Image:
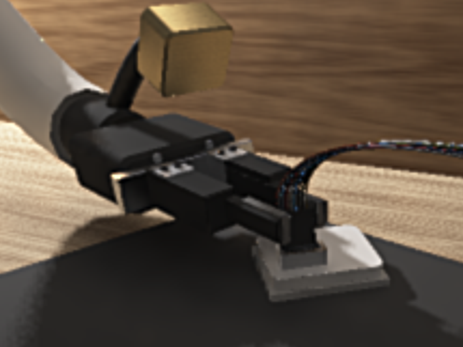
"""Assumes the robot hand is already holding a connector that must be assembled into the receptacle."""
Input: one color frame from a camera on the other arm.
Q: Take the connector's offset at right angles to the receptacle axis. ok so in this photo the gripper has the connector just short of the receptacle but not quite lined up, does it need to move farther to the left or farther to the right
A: farther to the right
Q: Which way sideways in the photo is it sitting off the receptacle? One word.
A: left
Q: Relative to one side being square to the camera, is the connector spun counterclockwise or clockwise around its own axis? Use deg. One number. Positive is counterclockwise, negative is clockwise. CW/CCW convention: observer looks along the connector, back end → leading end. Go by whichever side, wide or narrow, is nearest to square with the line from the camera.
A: 8
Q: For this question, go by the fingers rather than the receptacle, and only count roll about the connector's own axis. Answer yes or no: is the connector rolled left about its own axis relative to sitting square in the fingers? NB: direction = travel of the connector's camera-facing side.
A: yes
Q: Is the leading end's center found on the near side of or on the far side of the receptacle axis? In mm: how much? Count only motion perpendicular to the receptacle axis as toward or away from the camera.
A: Unclear from this view: probably between 1.0 mm to the near side and 10.0 mm to the far side. A closer look or another angle would help.
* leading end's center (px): (297, 243)
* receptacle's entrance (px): (301, 247)
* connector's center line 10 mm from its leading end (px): (294, 225)
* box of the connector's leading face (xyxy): [278, 237, 317, 250]
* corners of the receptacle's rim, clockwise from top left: (281, 246), (318, 242), (322, 248), (284, 253)
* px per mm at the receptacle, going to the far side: 0.9
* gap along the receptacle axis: 1.3 mm
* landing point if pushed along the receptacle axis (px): (298, 246)
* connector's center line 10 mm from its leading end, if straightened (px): (297, 225)
